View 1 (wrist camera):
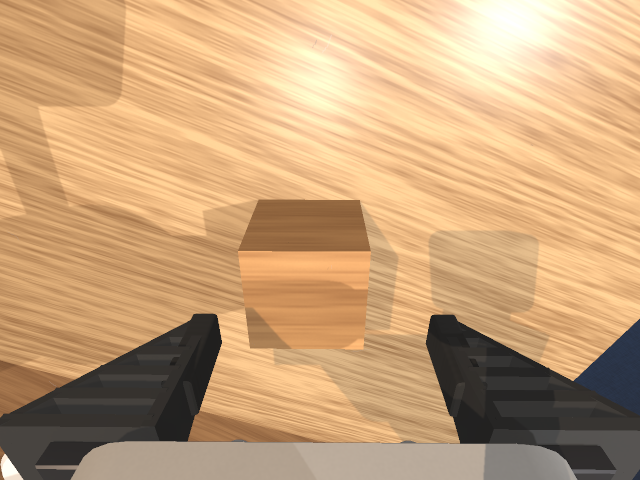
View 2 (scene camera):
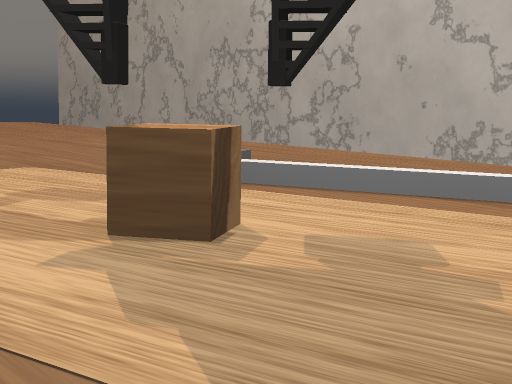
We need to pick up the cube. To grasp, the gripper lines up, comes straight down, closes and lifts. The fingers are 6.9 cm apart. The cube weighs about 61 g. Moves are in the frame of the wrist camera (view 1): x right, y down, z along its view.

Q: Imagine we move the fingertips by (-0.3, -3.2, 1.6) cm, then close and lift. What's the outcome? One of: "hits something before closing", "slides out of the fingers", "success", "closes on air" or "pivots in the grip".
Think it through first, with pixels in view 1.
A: Open fingertips: (223, 234) and (406, 234)
Their height above the table: 3.5 cm
Way in: clear.
The fingers overlap it by 1.1 cm from their tips.
Width at the pads: 4.6 cm
Once gripped, the pads press on it head-on.
Weight: about 61 g
Center of mass: (307, 270), 2.3 cm horizontally from the middle of where it's gripped
The pads can hold that.
Answer: success

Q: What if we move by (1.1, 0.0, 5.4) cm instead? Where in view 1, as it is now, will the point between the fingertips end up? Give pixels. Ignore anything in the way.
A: (346, 301)

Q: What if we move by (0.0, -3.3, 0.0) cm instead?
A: (325, 230)
